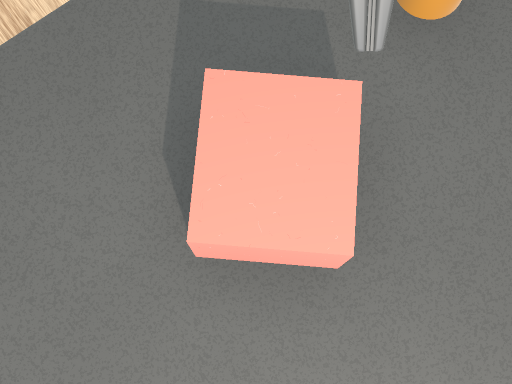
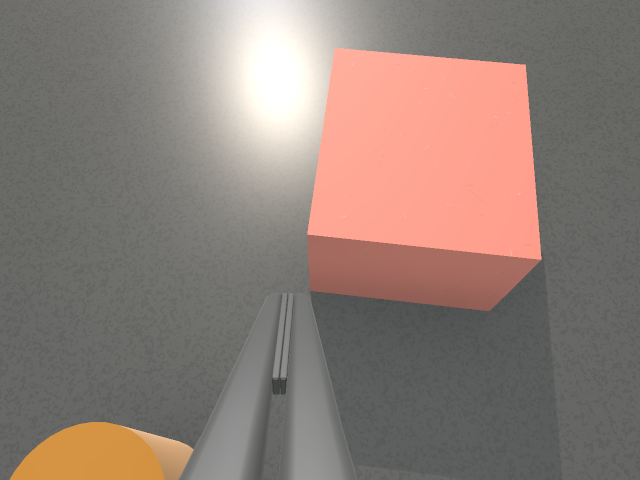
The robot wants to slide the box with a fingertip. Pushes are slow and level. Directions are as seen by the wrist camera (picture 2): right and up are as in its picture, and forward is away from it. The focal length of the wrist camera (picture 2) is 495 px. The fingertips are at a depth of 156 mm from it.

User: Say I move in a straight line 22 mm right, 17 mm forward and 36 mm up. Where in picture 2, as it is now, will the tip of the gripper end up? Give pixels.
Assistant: (355, 191)

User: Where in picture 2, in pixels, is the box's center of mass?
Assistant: (413, 182)

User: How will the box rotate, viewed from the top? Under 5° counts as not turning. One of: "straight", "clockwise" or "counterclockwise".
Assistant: clockwise
